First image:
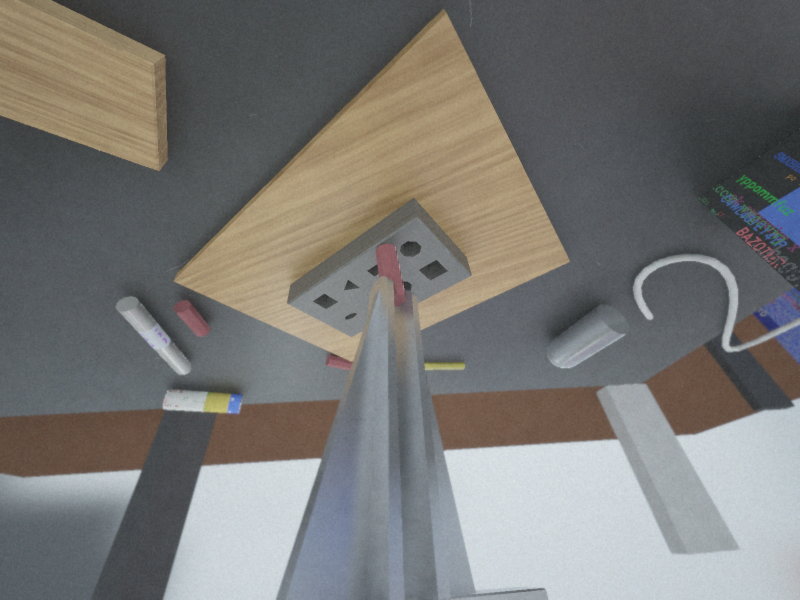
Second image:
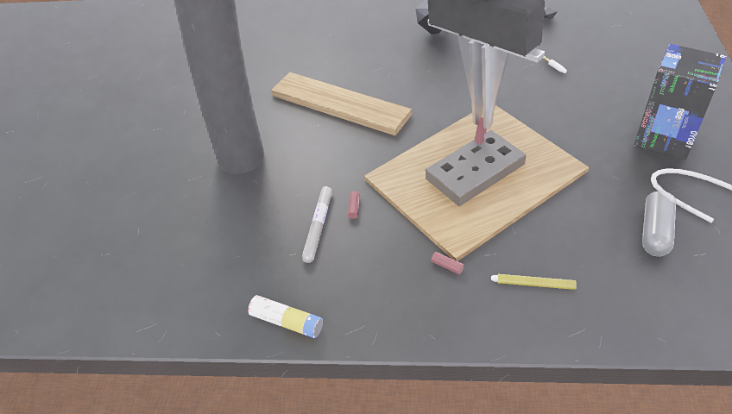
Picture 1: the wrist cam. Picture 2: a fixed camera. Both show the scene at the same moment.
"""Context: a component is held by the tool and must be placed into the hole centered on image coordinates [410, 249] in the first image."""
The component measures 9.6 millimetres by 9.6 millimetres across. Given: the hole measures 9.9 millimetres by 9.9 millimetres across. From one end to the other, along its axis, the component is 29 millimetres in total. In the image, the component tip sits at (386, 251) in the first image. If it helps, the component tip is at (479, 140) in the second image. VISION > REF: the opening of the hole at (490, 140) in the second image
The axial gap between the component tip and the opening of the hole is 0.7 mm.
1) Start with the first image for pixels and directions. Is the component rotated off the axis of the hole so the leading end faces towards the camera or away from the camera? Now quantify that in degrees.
Towards, 4.7°

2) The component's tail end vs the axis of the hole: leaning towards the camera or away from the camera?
Away

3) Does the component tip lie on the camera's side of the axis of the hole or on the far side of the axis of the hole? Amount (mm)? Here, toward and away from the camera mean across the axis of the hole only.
Camera's side, 1.0 mm
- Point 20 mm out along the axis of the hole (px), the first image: (414, 280)
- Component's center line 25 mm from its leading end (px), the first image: (393, 293)
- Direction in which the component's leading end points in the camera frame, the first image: [-0.15, -0.83, 0.54]
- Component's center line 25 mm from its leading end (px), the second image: (482, 123)
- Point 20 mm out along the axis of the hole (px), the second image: (491, 126)
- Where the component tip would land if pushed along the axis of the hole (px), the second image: (479, 140)
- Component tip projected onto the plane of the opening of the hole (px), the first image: (386, 249)
